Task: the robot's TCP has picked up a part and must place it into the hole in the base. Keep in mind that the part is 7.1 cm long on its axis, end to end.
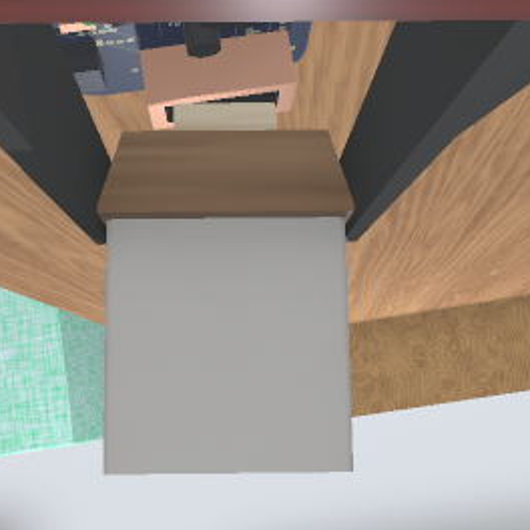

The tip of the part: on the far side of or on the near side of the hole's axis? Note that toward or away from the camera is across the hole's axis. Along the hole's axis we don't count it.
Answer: near side
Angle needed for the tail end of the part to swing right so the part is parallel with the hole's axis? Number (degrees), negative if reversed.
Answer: 8
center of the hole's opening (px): (222, 107)
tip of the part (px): (224, 107)
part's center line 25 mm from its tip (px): (226, 229)
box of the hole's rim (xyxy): [166, 91, 276, 121]
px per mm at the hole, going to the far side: 1.6
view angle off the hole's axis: 70°
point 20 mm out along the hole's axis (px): (236, 196)
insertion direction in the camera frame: [-0.15, -0.97, 0.17]
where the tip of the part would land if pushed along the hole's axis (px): (222, 89)
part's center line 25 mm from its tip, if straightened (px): (243, 227)
